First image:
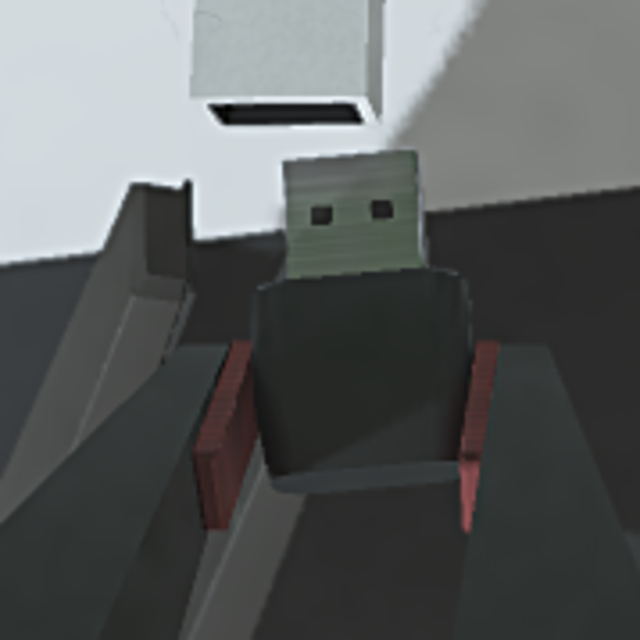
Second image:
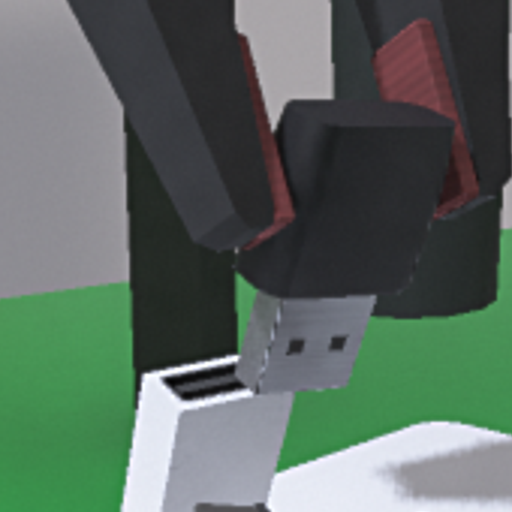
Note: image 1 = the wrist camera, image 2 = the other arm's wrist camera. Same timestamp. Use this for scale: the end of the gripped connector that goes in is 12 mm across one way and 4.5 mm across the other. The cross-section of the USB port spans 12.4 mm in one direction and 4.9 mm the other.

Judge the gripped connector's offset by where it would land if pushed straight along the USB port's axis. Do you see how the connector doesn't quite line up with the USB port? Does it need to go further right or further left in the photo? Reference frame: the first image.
It needs to go further left.
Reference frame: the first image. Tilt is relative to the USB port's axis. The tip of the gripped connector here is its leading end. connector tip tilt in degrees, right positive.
-5
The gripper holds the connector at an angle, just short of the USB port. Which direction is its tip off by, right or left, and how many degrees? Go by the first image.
Left, 5 degrees
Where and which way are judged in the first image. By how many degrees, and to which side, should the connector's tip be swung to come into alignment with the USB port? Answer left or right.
5 degrees, right
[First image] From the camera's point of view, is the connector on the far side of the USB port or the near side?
The far side
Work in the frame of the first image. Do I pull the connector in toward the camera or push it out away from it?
Pull it in toward the camera, 5 mm.
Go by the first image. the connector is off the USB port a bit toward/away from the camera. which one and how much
away, 5 mm
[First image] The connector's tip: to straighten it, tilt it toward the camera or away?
Toward, by 3°.
